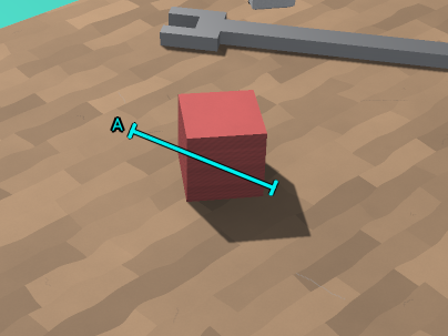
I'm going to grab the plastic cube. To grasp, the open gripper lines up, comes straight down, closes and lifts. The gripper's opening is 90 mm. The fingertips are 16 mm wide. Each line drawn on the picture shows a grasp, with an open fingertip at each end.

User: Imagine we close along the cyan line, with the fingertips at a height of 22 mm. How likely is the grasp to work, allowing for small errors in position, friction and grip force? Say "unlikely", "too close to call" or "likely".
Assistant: unlikely
